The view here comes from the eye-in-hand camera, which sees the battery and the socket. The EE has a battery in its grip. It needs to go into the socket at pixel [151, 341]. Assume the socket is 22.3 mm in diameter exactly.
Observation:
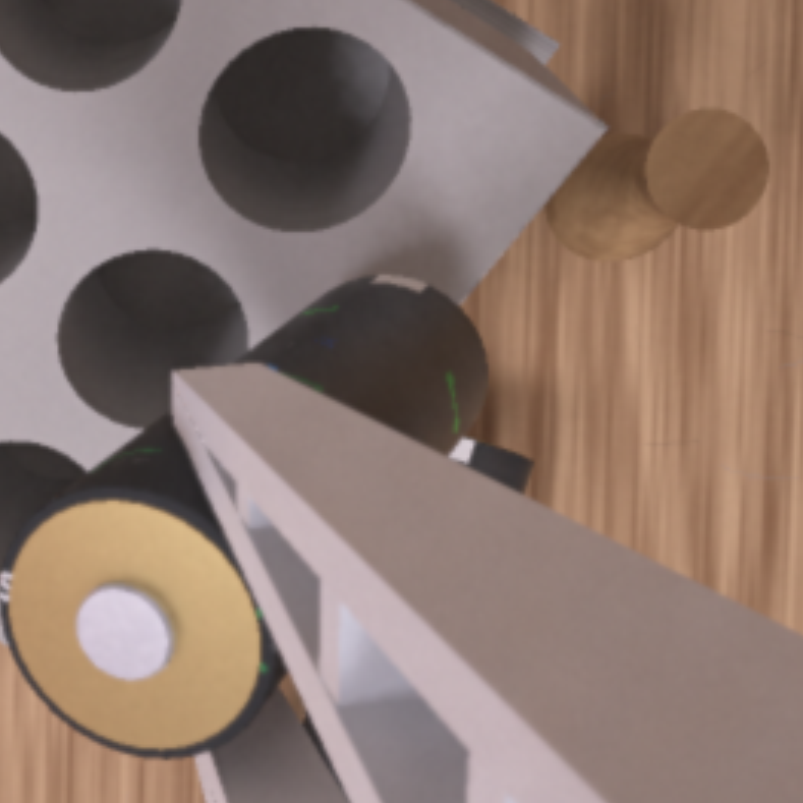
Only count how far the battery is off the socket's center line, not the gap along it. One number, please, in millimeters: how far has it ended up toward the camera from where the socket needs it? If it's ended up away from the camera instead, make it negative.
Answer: +1 mm
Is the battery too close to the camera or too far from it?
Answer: Too close
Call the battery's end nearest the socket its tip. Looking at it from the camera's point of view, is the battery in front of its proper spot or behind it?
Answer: front
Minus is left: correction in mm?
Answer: -25 mm
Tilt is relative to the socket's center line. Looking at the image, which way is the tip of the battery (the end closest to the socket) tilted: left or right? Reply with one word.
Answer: right
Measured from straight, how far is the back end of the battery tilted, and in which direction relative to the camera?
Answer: 2°, toward the camera
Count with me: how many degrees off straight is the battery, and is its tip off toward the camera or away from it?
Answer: 2 degrees, away from the camera.
